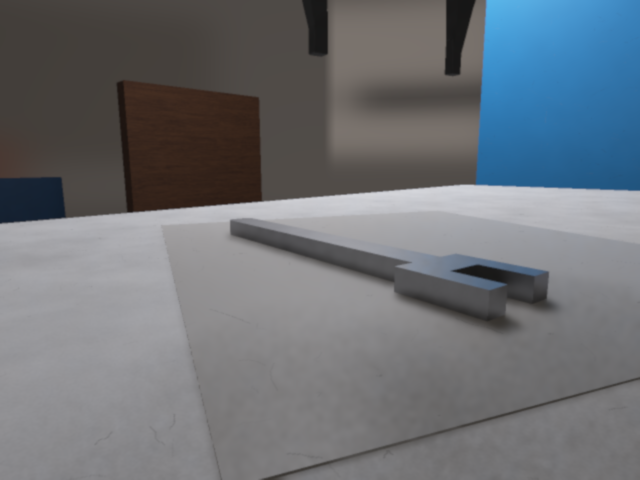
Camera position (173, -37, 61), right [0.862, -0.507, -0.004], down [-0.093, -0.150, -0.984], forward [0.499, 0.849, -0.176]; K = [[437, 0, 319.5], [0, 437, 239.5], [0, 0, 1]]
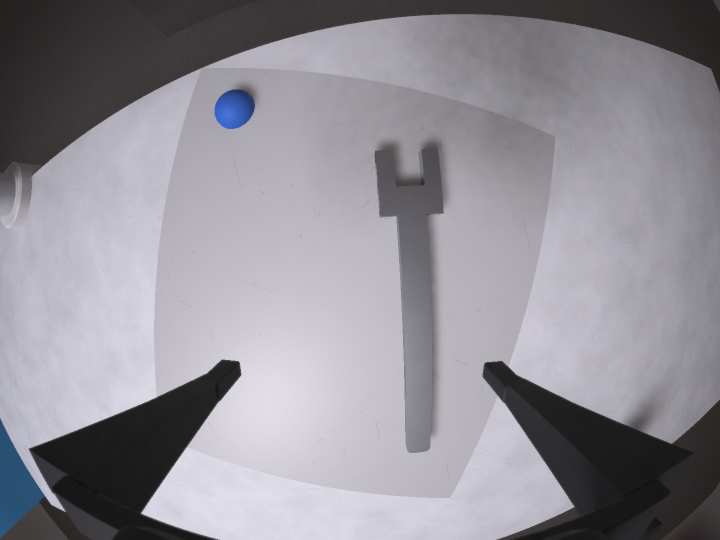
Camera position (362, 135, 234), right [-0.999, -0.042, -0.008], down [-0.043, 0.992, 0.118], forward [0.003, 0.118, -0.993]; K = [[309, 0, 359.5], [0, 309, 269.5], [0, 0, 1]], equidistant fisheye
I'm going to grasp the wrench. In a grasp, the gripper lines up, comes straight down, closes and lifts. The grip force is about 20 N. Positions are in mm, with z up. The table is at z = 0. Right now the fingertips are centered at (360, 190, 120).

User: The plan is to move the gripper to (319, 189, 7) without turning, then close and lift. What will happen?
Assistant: It's held firmly, and lifts cleanly.

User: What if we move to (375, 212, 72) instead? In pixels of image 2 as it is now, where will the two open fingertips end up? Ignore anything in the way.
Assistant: (249, 365) and (422, 369)

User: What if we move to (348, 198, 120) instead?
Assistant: (267, 388) and (502, 385)

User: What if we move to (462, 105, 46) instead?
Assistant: (154, 192) and (285, 180)

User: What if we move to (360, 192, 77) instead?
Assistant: (269, 339) and (454, 340)
